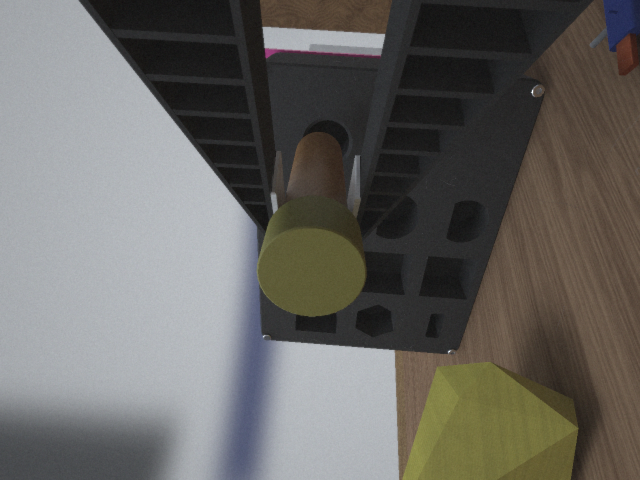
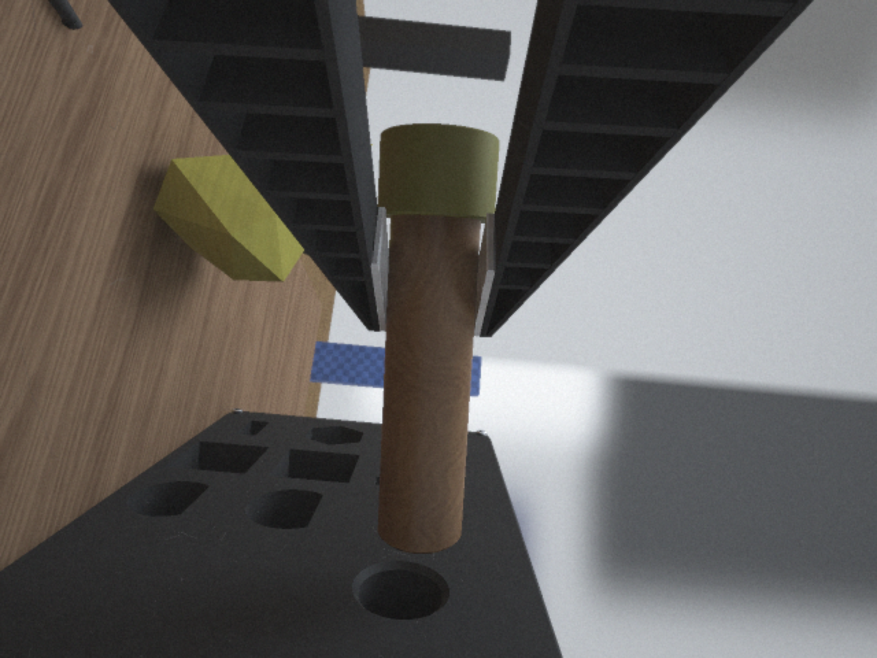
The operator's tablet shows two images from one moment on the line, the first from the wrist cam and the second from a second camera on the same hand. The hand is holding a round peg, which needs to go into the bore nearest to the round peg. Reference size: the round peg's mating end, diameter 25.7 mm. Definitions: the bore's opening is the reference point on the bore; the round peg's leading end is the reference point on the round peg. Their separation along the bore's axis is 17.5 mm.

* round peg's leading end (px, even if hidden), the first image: [318, 154]
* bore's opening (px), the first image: [327, 143]
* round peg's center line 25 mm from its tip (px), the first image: [317, 169]
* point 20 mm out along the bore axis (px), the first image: [325, 154]
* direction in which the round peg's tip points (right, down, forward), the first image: [0.02, -0.50, 0.86]
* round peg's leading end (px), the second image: [419, 533]
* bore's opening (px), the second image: [401, 587]
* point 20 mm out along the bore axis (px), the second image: [406, 526]
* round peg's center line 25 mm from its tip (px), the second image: [423, 455]
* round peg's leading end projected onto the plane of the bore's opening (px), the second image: [414, 586]
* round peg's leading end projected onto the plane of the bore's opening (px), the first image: [320, 144]

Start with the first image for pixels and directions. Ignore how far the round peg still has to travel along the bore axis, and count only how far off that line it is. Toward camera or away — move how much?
1.5 mm toward the camera.

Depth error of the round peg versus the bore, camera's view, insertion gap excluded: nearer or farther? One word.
farther

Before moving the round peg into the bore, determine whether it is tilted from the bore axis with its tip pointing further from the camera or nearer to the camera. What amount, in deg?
further, 2 degrees

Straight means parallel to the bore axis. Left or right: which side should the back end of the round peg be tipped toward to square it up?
Left

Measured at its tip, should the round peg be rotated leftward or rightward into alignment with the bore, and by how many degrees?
Rightward, 2°
